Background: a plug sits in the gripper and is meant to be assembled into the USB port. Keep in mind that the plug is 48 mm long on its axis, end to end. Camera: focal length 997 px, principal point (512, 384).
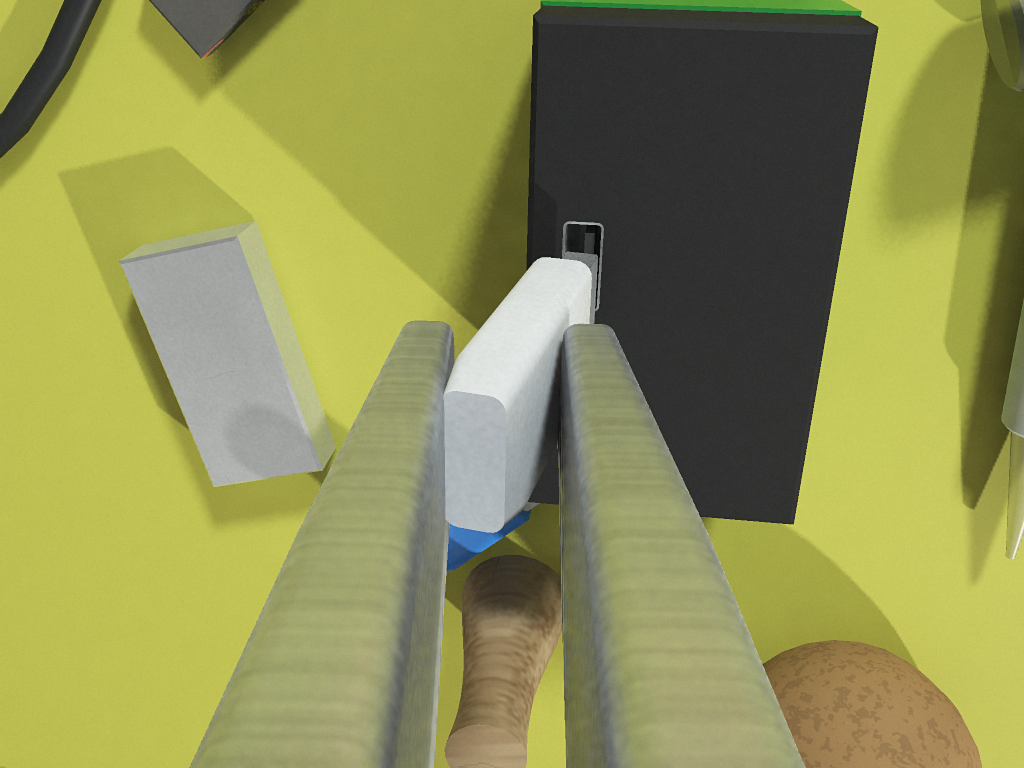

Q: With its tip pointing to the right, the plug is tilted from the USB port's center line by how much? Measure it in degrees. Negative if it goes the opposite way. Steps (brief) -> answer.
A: Tip at (580, 294)
30 mm back along its center line: (522, 386)
If it were straight, that would be at (562, 389)
The difference has a component of 40.4 px to the left
At about 8.96 px/mm, that's 40.4 / 8.96 = 4.5 mm
Its rear end leans asin(4.5 / 30) = 9° that way, so its tip points to the right
So: 9

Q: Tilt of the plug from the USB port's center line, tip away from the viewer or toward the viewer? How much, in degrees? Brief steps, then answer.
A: Tip at (580, 294)
30 mm back along its center line: (522, 386)
If it were straight, that would be at (562, 389)
The difference has a component of 5.9 px away from the viewer
At about 8.01 px/mm, that's 5.9 / 8.01 = 0.7 mm
Its rear end leans asin(0.7 / 30) = 1° that way, so its tip points toward the viewer
So: toward, 1°

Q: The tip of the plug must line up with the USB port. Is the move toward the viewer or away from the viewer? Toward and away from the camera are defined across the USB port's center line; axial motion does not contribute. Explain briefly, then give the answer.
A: Tip at (580, 294), USB port at (581, 267)
Gap along the axis ≈ 3.8 mm
Pushed straight in, it lands at (581, 284)
Its miss has a component of 16.8 px away from the viewer
Scale that way ≈ 6.72 px/mm
Offset = 16.8 / 6.72 = 2.5 mm
So: toward

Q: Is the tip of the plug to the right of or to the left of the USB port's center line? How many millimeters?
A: right, 0.5 mm

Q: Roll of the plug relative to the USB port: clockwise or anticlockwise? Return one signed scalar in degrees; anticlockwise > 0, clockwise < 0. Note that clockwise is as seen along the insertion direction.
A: 0

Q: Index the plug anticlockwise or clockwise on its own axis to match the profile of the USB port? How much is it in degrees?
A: 0°
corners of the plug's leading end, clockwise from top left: (566, 250), (598, 254), (593, 335), (562, 331)
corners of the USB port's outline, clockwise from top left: (565, 223), (601, 225), (596, 309), (562, 307)
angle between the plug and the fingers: 19°
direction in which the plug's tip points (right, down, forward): [0.28, -0.42, 0.86]
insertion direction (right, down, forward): [0.13, -0.43, 0.89]
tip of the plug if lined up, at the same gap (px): (579, 276)
